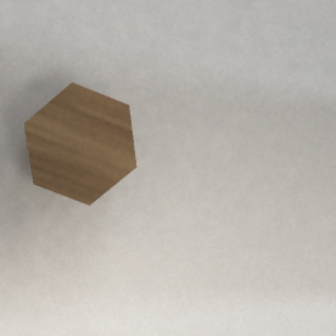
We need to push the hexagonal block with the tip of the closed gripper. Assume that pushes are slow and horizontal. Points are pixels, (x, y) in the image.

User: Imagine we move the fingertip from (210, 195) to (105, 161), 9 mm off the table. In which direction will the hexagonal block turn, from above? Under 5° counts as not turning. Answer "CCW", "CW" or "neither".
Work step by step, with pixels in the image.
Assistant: In the image, it goes mostly left.
The center of mass is at (75, 149).
The push's line passes through the center of mass.
Pushing left, through the center of mass, slides it with almost no turn.
Answer: neither
